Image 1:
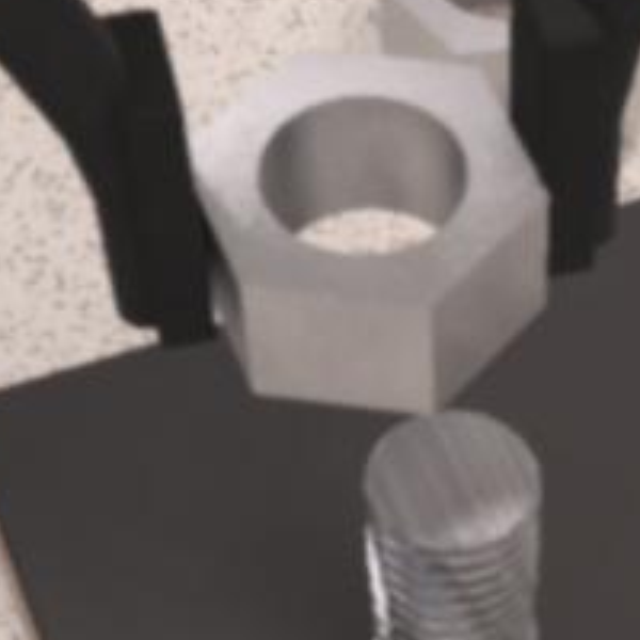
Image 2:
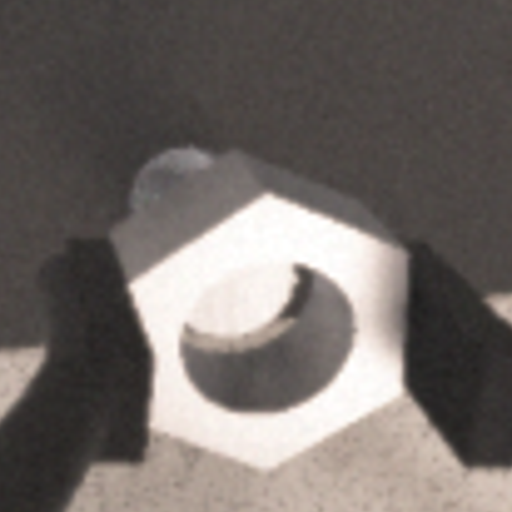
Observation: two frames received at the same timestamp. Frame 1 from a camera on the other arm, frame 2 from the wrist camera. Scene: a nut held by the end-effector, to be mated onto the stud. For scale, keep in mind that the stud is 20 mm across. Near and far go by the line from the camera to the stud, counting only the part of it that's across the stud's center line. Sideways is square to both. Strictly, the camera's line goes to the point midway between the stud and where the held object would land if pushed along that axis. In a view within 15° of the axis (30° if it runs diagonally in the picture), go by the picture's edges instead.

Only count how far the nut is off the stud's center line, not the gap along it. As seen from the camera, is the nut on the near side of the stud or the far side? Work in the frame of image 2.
near
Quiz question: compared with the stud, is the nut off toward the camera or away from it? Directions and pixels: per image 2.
Toward it
